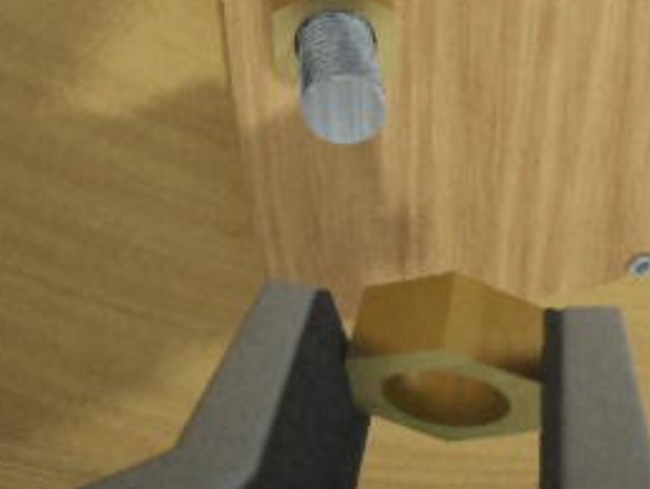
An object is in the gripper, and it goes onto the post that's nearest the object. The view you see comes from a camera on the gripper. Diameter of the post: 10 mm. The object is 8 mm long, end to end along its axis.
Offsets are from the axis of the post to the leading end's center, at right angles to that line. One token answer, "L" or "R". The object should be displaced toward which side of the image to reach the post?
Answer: L
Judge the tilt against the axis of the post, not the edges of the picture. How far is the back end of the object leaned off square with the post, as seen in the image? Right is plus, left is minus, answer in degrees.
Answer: -20°
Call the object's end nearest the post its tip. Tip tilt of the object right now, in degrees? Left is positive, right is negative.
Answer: -20°
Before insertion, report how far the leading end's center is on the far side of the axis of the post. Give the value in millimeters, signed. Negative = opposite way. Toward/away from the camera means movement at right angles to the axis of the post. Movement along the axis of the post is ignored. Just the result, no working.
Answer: 9
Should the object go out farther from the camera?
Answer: No
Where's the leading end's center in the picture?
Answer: [455, 325]
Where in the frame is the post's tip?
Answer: [344, 112]
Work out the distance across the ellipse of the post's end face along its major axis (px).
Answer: 85 px
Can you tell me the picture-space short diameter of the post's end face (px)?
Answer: 69 px
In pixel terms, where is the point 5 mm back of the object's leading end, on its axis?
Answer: [449, 368]
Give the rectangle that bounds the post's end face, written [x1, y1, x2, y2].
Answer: [301, 76, 386, 145]
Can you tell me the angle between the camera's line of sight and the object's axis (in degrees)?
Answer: 57°
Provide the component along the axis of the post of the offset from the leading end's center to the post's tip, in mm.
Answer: 25 mm
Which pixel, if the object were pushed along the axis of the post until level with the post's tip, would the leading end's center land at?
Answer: [407, 165]
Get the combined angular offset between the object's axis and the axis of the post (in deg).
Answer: 21°
